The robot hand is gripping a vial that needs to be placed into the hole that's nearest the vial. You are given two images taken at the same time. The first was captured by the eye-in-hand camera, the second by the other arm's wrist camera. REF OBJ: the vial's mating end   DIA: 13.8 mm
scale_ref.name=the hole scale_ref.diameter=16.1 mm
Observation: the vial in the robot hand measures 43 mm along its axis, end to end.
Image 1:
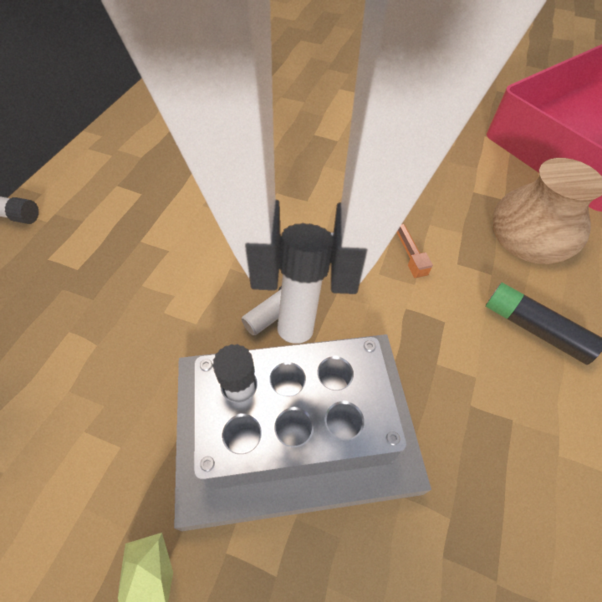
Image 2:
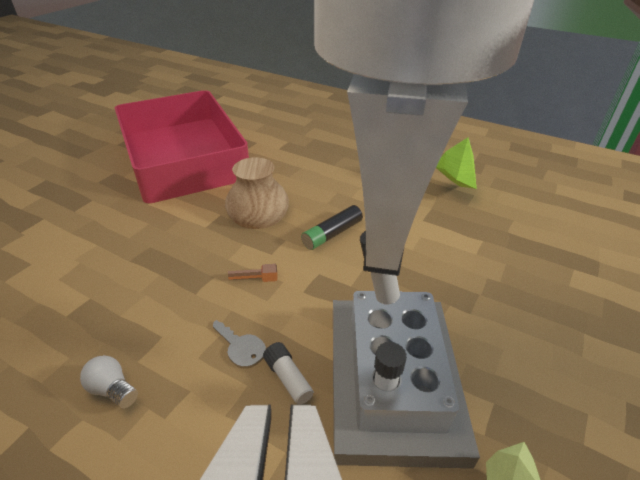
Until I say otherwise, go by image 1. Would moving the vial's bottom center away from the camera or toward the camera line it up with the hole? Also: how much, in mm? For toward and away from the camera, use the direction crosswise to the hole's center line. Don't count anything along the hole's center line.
toward, 2 mm
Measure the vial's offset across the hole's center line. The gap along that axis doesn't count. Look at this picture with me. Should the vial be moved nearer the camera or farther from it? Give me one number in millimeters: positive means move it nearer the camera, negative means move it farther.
+2 mm
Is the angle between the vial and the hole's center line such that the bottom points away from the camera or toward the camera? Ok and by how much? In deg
toward, 15 deg
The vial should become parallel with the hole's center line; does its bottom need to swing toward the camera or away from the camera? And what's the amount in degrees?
away, 15 deg
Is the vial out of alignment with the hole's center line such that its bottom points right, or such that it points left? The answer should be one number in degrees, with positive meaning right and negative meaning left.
-5
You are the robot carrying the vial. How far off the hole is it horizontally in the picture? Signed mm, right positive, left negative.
+3 mm
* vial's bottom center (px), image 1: (295, 331)
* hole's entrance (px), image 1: (287, 378)
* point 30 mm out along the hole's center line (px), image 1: (287, 350)
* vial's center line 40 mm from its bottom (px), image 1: (306, 246)
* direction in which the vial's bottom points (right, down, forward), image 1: [-0.10, 0.75, 0.66]
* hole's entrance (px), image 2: (383, 346)
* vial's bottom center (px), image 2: (388, 297)
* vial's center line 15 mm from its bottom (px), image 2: (384, 277)
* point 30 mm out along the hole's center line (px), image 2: (388, 315)
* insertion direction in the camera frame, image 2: [0.00, 0.76, 0.65]
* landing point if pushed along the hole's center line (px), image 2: (380, 342)
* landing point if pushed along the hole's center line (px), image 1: (294, 375)
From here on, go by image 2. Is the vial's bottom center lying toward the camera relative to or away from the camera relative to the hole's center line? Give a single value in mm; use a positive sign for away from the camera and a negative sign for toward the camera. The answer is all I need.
3
